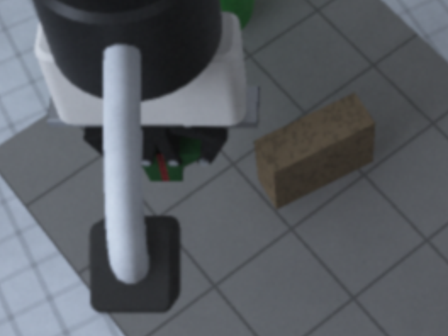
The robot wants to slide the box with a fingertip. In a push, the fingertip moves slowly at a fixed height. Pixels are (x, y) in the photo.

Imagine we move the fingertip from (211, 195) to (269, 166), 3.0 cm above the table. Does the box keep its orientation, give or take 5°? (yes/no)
yes

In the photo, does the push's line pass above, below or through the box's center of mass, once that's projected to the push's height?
Through it

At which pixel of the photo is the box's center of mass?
(315, 151)

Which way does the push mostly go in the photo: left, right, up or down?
right
